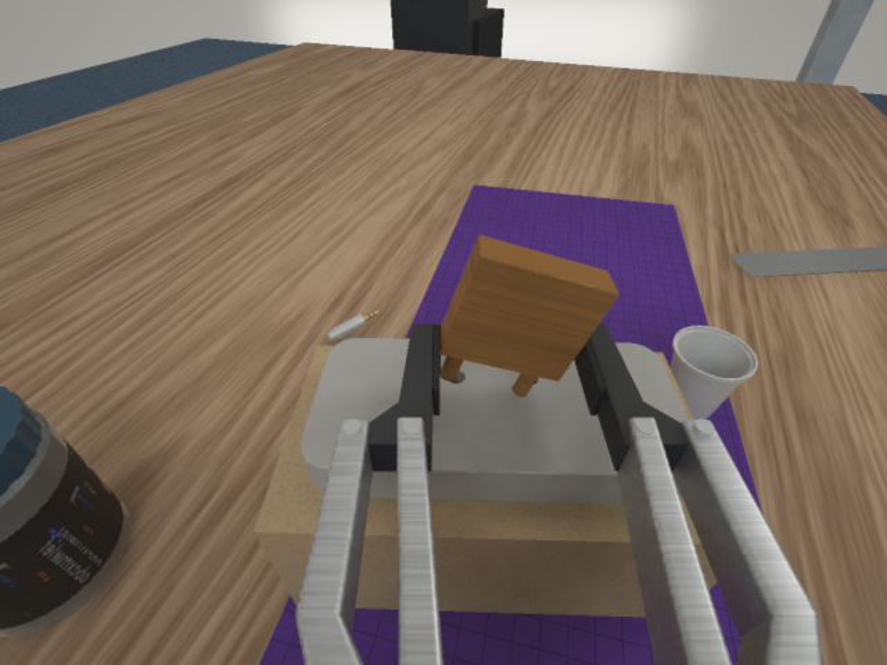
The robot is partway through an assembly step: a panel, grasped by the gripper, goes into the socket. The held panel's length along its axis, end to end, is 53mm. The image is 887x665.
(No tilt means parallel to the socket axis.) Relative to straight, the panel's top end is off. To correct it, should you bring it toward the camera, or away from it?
toward

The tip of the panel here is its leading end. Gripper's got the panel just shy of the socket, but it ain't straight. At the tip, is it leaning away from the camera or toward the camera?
Toward

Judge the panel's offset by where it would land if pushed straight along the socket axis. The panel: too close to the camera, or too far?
Too close

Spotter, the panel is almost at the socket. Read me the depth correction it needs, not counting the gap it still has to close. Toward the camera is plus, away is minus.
-8 mm

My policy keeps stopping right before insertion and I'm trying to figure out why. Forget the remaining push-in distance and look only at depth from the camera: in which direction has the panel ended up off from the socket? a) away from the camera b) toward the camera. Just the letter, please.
b

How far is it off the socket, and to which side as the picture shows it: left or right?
3 mm to the left

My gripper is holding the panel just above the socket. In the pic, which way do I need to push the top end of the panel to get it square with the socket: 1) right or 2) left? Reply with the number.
2

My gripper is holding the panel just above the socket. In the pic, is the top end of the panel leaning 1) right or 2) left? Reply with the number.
1

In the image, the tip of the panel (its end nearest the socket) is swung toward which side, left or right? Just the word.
left
